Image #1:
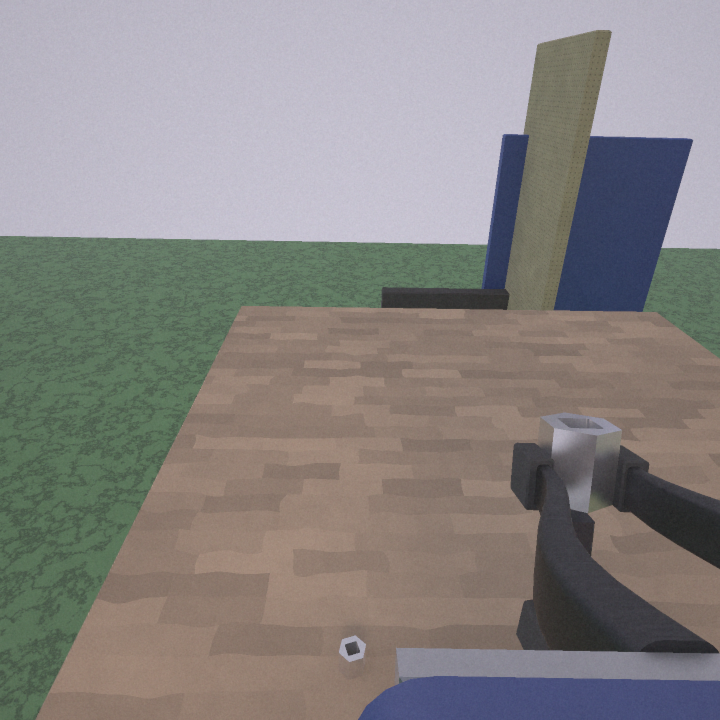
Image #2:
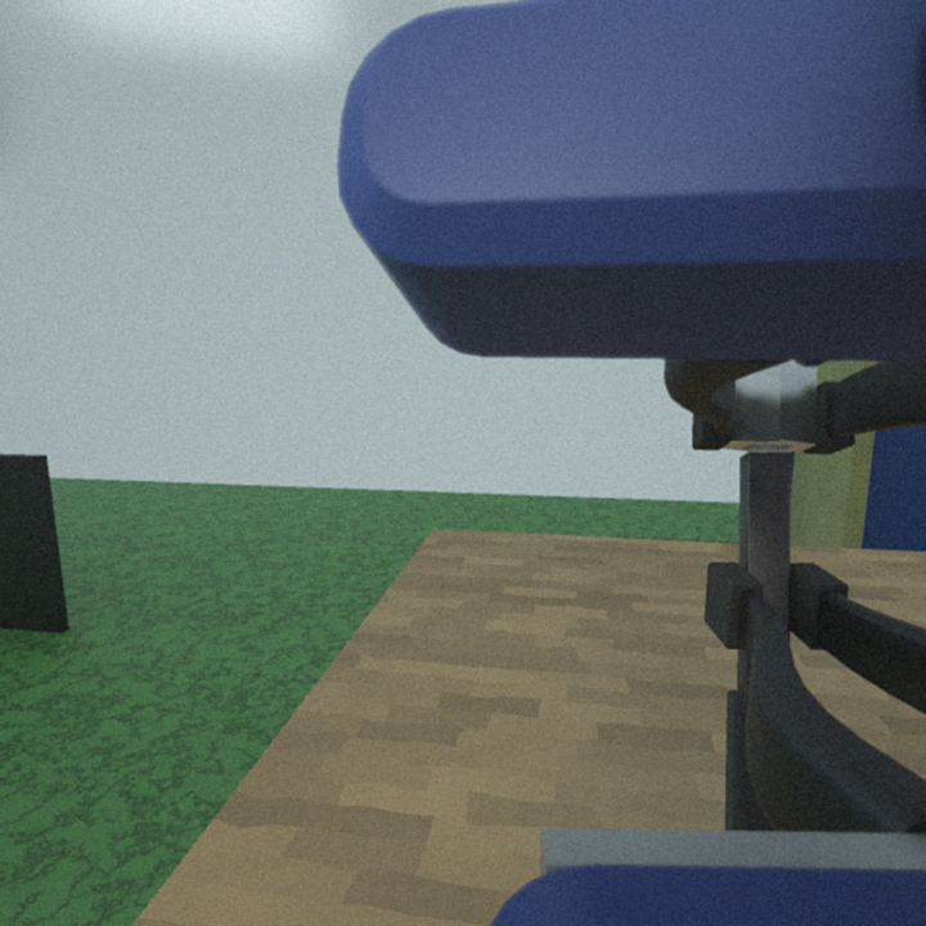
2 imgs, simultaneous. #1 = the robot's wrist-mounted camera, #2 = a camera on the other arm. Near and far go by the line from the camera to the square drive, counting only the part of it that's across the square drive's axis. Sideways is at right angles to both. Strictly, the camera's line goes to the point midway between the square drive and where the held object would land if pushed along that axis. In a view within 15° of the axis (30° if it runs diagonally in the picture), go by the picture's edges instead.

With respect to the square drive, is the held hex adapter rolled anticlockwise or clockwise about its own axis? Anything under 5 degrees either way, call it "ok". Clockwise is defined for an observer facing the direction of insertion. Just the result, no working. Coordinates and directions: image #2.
ok

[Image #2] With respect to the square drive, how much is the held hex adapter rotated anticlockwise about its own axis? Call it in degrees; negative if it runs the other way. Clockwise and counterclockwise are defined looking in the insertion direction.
1

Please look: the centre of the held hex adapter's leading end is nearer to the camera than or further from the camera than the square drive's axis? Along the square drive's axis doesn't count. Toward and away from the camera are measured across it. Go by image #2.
Further

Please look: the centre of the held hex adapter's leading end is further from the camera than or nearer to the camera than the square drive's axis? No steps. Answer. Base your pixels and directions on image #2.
Further

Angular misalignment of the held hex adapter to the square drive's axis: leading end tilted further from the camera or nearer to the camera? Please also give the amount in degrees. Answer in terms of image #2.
1 degree further

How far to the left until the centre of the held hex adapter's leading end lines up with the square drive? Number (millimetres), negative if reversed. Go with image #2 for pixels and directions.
0

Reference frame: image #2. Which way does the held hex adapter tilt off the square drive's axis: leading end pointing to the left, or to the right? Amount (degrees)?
0 degrees
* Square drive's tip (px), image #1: (572, 514)
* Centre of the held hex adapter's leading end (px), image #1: (571, 496)
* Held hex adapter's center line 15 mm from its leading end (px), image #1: (576, 448)
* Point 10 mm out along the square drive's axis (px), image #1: (575, 481)
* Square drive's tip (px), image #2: (764, 455)
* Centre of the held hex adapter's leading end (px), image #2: (766, 447)
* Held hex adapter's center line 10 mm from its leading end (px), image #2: (767, 407)
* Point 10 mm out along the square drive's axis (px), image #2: (764, 414)
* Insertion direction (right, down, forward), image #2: [-0.06, 0.99, -0.12]
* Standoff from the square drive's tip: 3 mm
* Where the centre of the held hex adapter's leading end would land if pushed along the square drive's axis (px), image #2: (766, 459)
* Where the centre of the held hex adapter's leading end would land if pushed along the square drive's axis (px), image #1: (570, 505)
